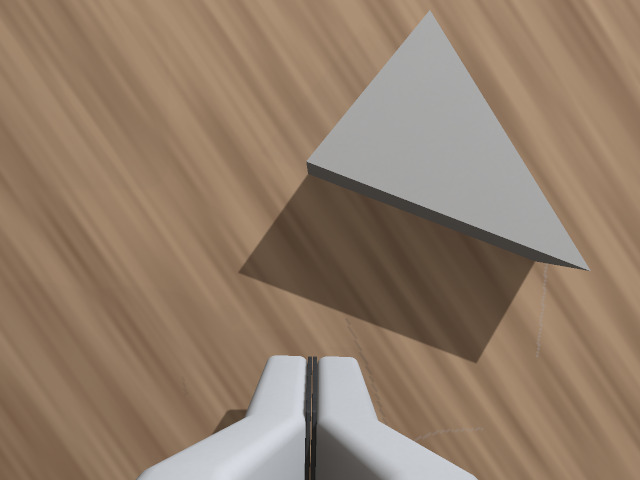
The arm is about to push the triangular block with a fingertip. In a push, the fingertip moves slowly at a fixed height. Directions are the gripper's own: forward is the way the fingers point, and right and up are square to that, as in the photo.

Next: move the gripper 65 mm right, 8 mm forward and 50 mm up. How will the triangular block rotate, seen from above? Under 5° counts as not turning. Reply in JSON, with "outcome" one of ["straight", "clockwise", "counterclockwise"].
{"outcome": "counterclockwise"}

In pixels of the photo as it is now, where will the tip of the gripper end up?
[611, 184]

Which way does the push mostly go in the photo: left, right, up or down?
right

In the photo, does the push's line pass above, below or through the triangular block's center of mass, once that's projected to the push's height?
Below it

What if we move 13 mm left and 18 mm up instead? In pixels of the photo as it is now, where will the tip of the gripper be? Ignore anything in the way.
[253, 327]

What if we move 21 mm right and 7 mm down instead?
[403, 436]

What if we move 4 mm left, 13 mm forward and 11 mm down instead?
[296, 420]

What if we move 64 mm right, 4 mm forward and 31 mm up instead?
[608, 272]

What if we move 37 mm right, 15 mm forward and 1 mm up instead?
[462, 375]

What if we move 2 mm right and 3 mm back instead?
[318, 410]
